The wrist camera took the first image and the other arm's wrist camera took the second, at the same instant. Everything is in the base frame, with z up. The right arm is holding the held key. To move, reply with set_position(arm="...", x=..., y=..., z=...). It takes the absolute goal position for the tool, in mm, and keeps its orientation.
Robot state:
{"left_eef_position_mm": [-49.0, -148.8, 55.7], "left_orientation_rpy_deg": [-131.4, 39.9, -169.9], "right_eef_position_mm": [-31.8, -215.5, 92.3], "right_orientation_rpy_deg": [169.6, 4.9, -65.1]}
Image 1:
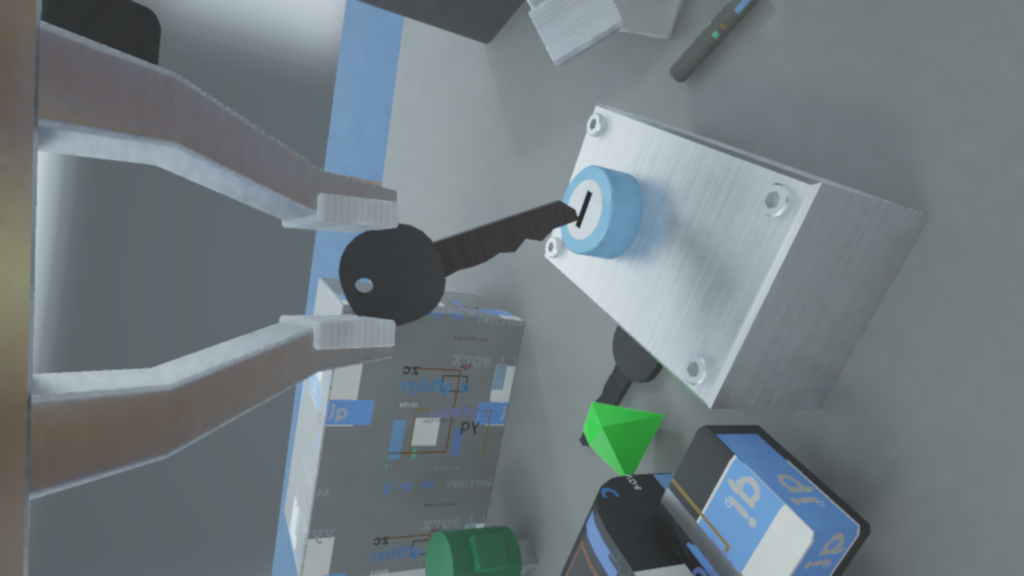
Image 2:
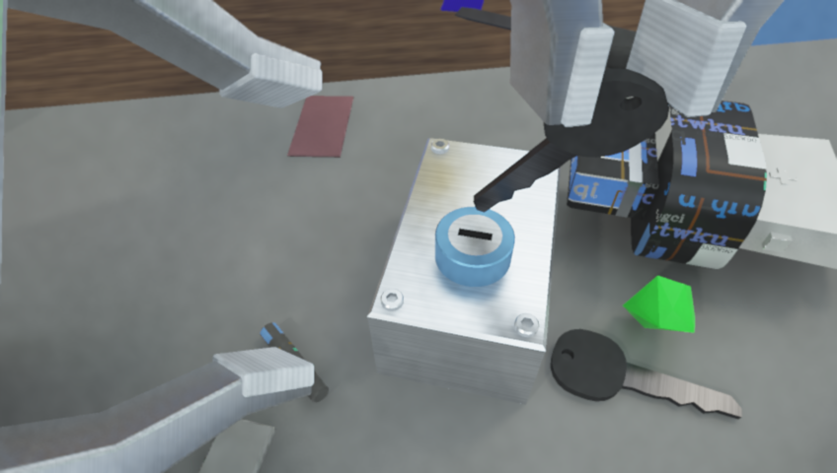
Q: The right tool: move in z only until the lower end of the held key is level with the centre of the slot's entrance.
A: set_position(arm="right", x=-31.8, y=-215.5, z=87.1)
